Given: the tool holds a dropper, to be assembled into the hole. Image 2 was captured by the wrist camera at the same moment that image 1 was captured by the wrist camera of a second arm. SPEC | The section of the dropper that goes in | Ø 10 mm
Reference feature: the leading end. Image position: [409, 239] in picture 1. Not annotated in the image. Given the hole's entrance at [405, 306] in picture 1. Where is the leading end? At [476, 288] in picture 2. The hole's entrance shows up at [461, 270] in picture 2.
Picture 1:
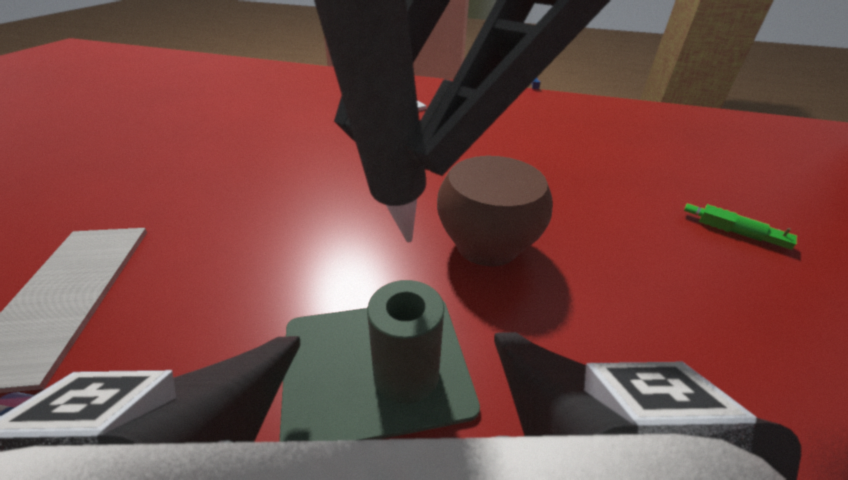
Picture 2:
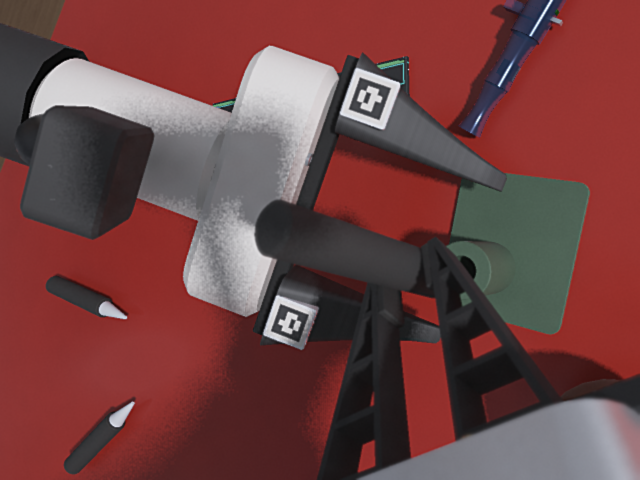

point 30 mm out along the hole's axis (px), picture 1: [405, 221]
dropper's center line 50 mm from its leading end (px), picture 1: [378, 89]
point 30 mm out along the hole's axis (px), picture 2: [429, 274]
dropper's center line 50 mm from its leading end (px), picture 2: [382, 260]
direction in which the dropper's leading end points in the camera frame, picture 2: [0.72, 0.22, 0.66]
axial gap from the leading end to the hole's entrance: 14.8 mm
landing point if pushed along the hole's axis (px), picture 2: [490, 286]
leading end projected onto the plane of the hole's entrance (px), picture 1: [409, 276]
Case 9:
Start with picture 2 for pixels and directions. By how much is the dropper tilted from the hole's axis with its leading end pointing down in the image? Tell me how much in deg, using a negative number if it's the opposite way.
14
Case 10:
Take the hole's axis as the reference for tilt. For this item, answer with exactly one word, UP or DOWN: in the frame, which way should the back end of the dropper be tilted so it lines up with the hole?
DOWN
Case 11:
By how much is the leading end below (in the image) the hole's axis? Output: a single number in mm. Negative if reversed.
7.2
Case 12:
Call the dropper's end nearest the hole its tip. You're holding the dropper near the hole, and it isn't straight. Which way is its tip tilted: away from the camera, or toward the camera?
toward
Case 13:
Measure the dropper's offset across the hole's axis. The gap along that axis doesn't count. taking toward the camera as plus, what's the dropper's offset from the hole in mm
+9.7 mm
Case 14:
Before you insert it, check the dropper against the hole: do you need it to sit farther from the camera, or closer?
Farther
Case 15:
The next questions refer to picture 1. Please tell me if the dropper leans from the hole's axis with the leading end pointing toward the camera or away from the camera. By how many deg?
away, 17 deg
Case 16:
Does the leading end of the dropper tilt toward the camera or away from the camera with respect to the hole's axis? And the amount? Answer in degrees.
away, 17 deg
